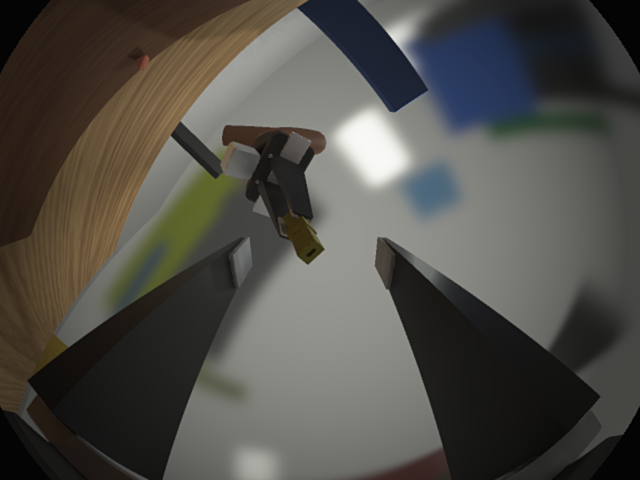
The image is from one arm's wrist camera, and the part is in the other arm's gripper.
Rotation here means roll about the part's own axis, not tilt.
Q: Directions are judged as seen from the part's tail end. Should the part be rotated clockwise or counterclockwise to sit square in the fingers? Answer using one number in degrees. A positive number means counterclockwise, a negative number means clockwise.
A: -20
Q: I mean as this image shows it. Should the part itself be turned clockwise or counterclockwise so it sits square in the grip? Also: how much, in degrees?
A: Counterclockwise, 20°
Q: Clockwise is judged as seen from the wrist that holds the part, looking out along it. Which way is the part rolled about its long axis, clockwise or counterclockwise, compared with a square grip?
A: Counterclockwise
